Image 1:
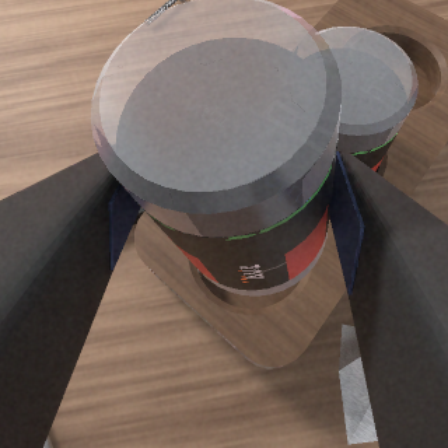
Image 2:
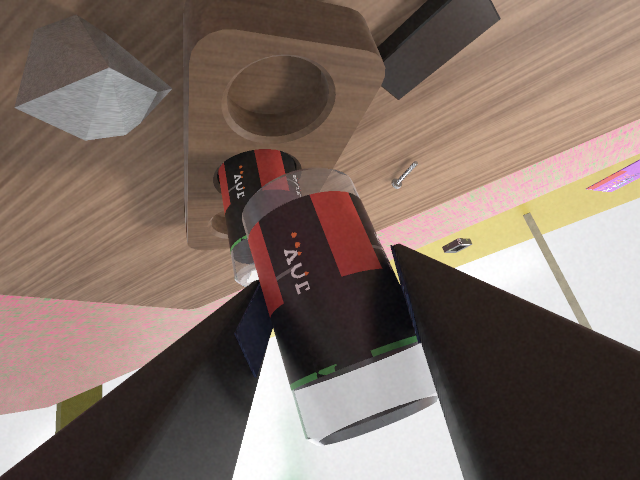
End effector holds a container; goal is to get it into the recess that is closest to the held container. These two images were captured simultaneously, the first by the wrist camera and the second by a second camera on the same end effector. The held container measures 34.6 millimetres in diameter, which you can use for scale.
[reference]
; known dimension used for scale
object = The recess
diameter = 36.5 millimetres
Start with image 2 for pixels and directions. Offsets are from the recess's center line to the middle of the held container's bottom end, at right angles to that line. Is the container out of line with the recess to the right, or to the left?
left
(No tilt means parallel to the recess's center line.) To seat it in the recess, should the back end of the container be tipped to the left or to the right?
left
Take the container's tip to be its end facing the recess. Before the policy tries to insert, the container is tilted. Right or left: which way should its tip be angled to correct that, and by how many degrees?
Right, 6 degrees
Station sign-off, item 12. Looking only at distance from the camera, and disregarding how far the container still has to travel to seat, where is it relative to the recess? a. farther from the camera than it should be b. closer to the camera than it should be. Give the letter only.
b
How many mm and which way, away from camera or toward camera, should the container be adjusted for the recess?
3.4 mm away from the camera.
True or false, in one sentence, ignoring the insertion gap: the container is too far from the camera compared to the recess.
False, it is not too far from the camera.
